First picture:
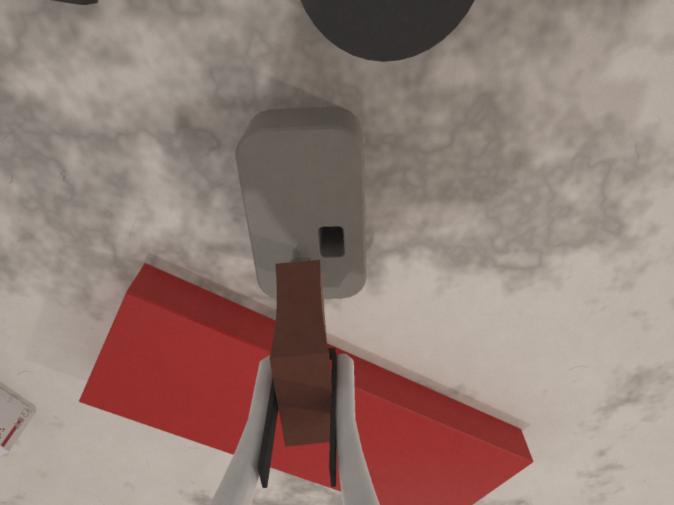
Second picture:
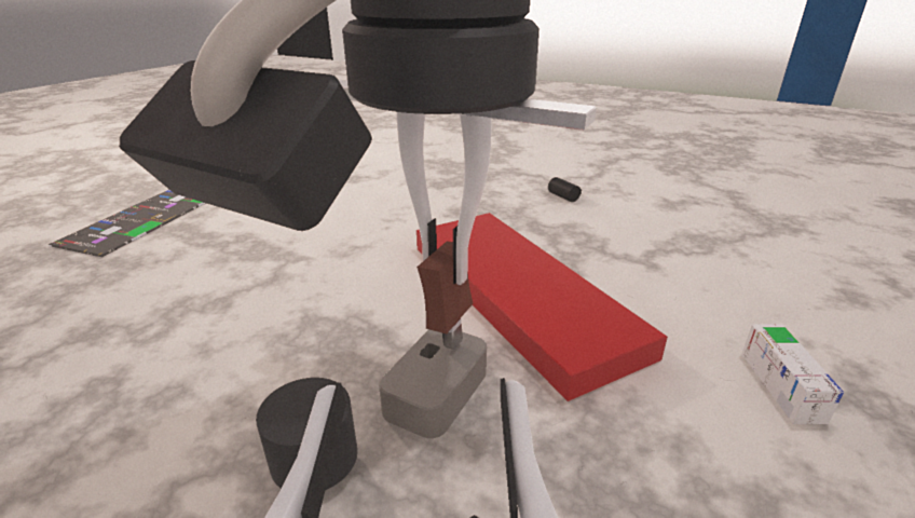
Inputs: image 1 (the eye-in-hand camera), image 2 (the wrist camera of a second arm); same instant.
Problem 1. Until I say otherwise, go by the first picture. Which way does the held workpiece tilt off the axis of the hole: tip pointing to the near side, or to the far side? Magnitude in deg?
1 deg to the far side
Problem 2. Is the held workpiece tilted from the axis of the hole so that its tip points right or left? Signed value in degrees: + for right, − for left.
-5
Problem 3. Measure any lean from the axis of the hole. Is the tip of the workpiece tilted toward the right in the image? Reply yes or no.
no
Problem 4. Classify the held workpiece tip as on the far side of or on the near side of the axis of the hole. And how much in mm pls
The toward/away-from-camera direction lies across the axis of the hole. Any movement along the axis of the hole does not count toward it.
9.5 mm to the far side
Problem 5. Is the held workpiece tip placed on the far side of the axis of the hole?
yes
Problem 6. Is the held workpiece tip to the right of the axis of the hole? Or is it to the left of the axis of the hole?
left
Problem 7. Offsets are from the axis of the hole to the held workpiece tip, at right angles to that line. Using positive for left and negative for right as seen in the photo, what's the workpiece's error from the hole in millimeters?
+8.6 mm
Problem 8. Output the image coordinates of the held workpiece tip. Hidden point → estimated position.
[301, 269]
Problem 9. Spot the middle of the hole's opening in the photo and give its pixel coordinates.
[331, 242]
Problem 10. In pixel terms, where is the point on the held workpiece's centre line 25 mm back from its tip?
[303, 320]
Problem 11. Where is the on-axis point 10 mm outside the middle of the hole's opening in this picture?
[330, 260]
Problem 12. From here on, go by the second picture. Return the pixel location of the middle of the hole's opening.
[429, 350]
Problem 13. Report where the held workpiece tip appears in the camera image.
[453, 343]
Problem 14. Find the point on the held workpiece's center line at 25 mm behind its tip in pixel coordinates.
[448, 303]
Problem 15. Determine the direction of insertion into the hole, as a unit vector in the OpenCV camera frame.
[0.01, 0.86, 0.50]
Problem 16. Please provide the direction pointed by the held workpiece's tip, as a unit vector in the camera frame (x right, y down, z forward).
[0.09, 0.88, 0.47]
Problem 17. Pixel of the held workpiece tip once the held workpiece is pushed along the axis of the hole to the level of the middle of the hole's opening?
[453, 347]
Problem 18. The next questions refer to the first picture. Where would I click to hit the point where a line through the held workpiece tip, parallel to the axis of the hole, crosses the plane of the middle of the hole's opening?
[302, 264]
